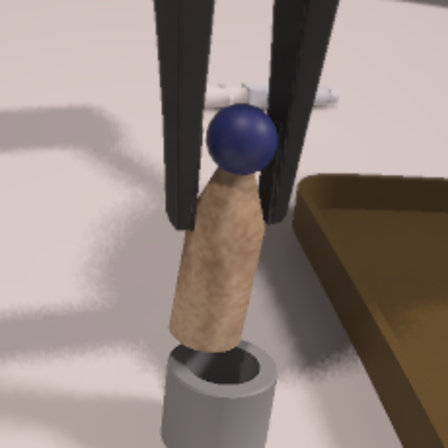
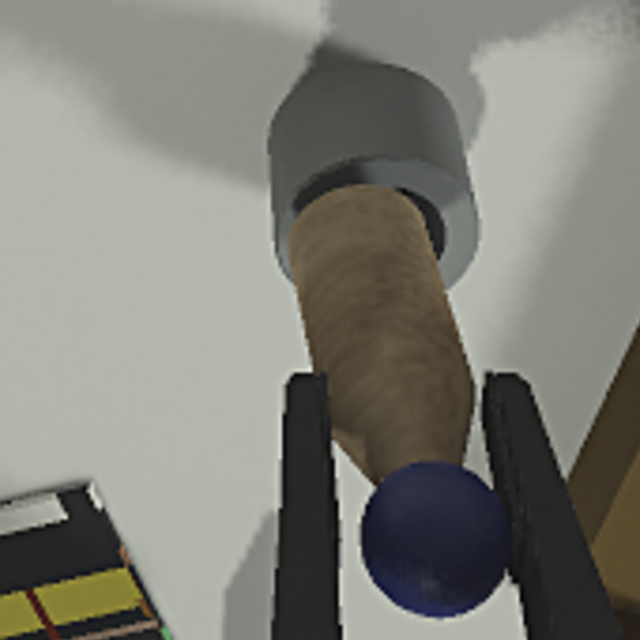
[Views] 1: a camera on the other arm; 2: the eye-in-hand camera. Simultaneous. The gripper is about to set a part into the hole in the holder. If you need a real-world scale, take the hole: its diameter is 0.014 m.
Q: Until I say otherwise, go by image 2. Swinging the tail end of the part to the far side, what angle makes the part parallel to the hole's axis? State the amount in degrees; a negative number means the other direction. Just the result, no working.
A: -1
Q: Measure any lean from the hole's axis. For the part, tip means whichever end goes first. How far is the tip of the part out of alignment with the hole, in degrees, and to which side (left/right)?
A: 5 degrees, left
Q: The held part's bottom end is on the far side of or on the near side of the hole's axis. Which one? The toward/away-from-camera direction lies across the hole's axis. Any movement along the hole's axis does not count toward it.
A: Near side
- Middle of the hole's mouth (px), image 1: (223, 363)
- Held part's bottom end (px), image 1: (204, 334)
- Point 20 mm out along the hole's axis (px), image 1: (234, 267)
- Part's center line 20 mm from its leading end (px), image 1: (223, 236)
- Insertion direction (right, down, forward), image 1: [0.01, 0.87, 0.50]
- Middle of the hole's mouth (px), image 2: (377, 239)
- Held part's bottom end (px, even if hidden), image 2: (355, 237)
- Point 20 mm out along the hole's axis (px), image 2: (396, 379)
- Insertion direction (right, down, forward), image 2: [0.00, -0.54, 0.84]
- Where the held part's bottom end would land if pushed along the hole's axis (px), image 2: (352, 209)
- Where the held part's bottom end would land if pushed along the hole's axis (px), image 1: (202, 354)
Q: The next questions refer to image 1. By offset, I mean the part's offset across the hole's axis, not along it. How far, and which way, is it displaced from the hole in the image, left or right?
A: 4.1 mm left
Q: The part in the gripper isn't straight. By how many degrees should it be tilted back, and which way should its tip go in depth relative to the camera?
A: 2°, tip away from the camera
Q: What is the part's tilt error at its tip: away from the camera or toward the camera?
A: The tip is off by 2° toward the camera.
